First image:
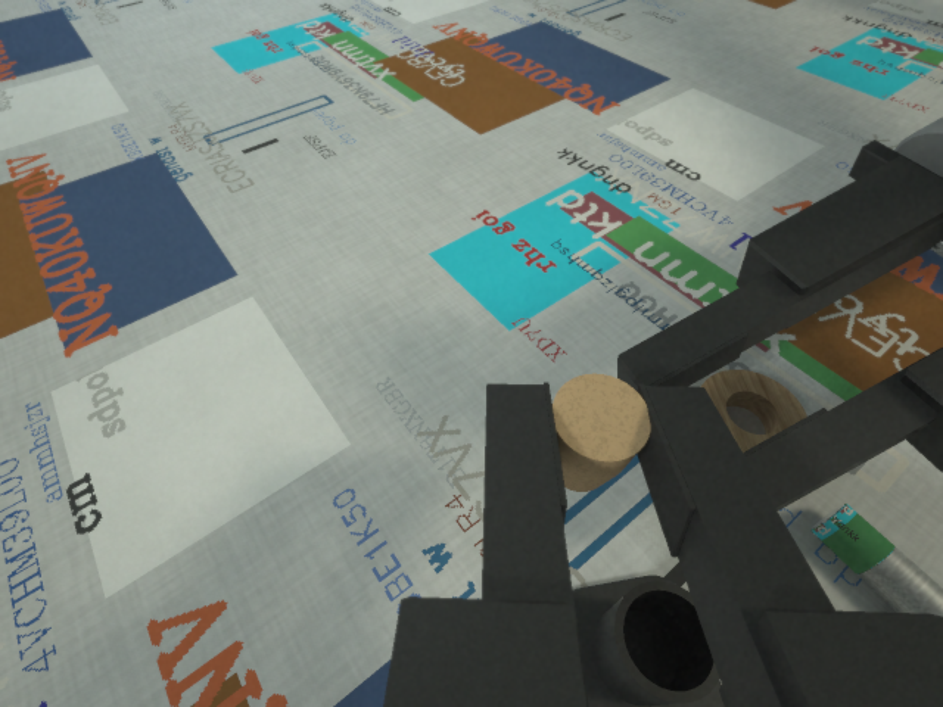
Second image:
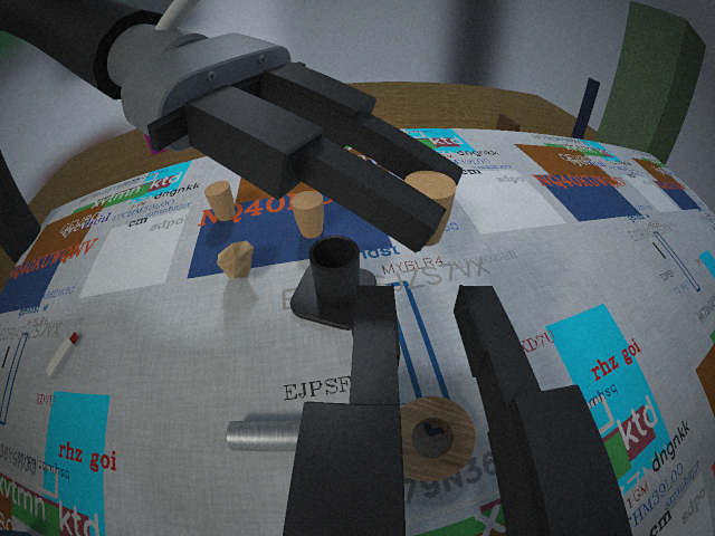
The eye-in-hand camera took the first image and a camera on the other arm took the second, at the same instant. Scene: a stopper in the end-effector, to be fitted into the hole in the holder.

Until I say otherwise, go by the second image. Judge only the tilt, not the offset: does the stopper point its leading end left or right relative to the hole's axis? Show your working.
Leading end at [424, 234]
20 mm back along its center line: [428, 199]
If it were straight, that would be at [431, 199]
The difference has a component of 2.4 px left
At about 2.32 px/mm, that's 2.4 / 2.32 = 1.0 mm
Its back end leans asin(1.0 / 20) = 3° that way, so its leading end points right
So: right
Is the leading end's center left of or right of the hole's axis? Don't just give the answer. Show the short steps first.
Leading end at [424, 234], hole at [333, 252]
Gap along the axis ≈ 12.3 mm
Pushed straight in, it lands at [421, 252]
Its miss has a component of 87.7 px right
Scale that way ≈ 2.03 px/mm
Offset = 87.7 / 2.03 = 43.2 mm
So: right
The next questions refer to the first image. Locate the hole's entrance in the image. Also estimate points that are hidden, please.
[668, 638]
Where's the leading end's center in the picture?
[578, 463]
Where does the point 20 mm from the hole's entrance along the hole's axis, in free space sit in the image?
[697, 625]
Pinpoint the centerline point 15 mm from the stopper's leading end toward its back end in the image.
[589, 439]
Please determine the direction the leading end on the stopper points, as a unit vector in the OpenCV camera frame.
[0.00, 0.56, 0.83]
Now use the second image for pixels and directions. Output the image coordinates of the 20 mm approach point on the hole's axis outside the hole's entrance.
[330, 220]
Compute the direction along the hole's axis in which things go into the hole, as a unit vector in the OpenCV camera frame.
[0.02, 0.66, 0.75]
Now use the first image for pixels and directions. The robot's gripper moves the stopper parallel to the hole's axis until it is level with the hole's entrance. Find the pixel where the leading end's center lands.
[571, 481]
